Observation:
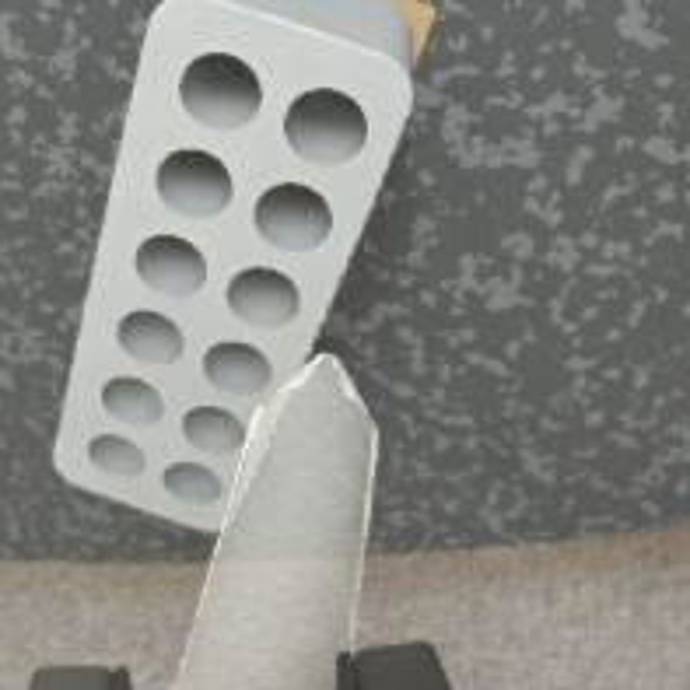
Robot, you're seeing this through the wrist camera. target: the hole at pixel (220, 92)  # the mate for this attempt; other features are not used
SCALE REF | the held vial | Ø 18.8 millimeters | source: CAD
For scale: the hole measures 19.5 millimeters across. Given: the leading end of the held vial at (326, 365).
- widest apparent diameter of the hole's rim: 84 px
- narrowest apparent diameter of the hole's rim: 76 px
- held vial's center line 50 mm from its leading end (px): (275, 621)
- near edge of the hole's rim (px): (231, 54)
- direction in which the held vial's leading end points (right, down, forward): [0.25, -0.54, 0.81]
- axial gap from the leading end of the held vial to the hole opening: 75 mm
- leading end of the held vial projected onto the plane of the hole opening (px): (359, 166)
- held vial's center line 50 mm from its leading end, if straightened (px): (275, 621)
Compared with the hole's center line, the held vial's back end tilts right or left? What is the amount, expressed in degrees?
0 deg
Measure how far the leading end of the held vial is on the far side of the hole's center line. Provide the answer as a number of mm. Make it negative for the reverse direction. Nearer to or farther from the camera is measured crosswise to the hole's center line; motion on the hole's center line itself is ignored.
6
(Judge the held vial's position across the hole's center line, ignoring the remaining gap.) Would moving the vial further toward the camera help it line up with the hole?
Yes
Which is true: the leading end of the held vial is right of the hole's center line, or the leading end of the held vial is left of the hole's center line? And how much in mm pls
right, 36 mm
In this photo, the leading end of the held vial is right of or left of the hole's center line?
right
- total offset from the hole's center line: 37 mm
